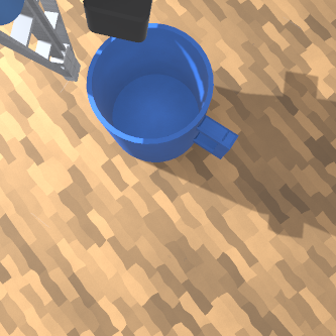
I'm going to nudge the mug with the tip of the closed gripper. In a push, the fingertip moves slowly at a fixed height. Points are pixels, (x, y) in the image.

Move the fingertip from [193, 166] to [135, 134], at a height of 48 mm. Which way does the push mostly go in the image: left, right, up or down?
left

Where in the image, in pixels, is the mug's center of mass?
[159, 108]

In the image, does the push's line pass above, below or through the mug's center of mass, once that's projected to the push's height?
Below it

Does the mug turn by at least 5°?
Yes.
